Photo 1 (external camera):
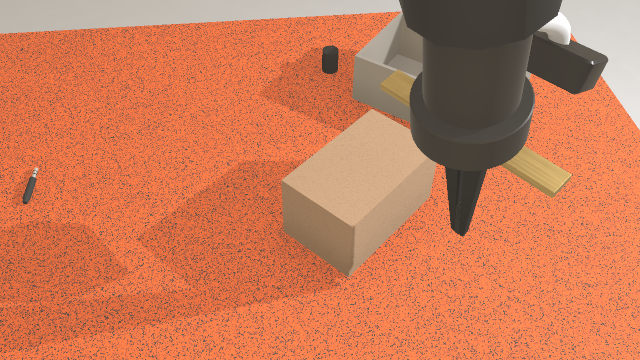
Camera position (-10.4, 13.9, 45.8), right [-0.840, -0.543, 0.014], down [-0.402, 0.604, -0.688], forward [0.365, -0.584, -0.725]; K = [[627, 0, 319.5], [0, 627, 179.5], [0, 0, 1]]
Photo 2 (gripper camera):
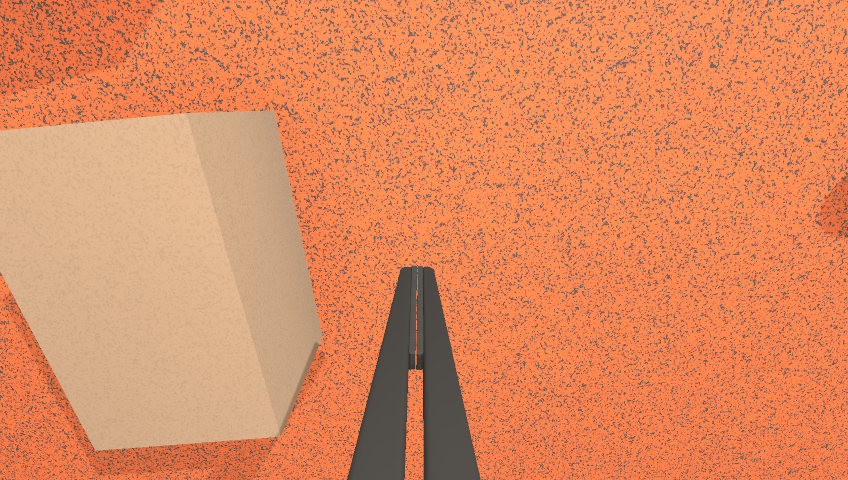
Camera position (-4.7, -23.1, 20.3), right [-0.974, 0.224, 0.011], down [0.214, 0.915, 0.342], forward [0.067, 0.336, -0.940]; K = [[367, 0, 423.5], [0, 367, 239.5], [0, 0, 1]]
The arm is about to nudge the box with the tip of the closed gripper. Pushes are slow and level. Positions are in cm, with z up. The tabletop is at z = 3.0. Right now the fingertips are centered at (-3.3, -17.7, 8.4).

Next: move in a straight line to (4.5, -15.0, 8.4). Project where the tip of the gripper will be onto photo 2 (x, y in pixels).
(237, 373)

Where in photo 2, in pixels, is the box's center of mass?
(190, 269)

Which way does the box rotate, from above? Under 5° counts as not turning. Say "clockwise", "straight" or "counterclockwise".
clockwise
